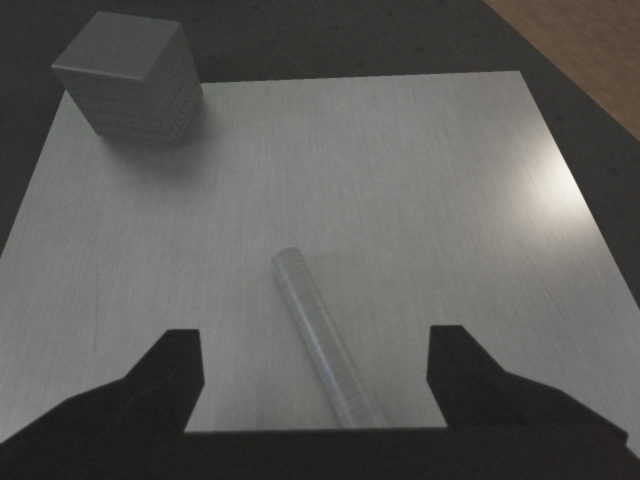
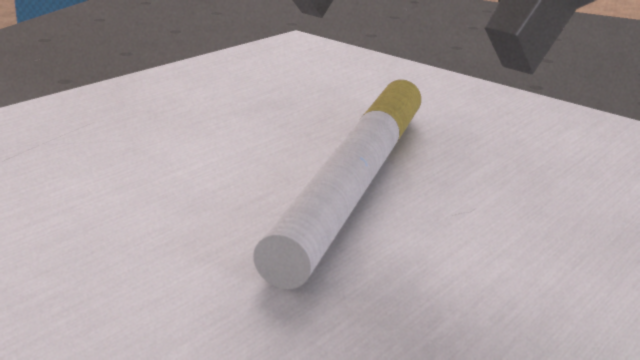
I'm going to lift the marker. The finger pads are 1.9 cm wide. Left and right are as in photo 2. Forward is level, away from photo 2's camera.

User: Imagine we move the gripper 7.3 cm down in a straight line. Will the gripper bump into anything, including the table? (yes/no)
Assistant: yes
